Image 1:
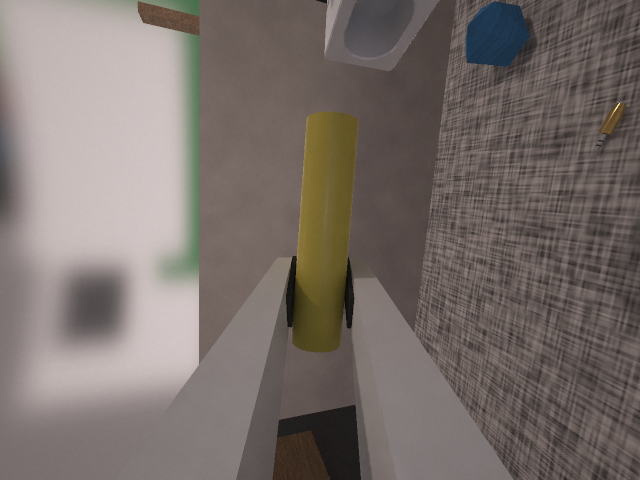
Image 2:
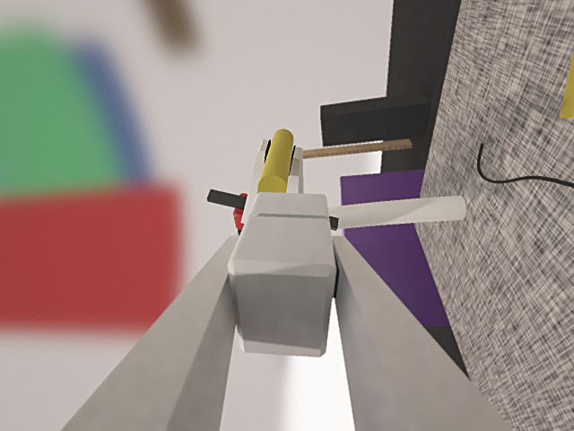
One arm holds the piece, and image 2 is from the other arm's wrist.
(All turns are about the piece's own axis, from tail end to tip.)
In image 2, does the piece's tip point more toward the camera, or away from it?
Toward

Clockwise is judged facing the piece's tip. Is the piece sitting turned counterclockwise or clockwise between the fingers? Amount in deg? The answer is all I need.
1 degree clockwise
